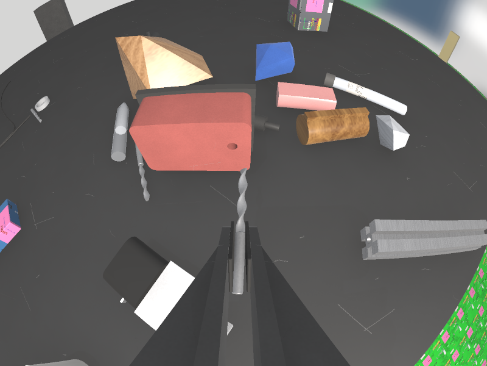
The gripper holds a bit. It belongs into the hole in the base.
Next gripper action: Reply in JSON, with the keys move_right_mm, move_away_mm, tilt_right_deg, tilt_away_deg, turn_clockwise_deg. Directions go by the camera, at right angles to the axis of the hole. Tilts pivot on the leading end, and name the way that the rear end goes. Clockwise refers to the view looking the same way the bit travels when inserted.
{"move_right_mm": -6.2, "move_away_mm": 7.3, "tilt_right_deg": 1, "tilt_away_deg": 0, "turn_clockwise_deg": 0}
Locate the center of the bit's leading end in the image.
[243, 169]
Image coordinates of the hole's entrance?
[232, 146]
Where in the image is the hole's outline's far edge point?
[232, 149]
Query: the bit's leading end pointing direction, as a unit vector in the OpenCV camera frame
[0.05, -0.86, 0.51]
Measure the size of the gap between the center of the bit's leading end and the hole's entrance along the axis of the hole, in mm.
20.1
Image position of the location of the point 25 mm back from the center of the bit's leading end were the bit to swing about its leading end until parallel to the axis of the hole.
[242, 219]
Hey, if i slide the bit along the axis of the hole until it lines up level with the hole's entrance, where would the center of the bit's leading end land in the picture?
[244, 138]
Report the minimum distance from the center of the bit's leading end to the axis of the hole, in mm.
9.6
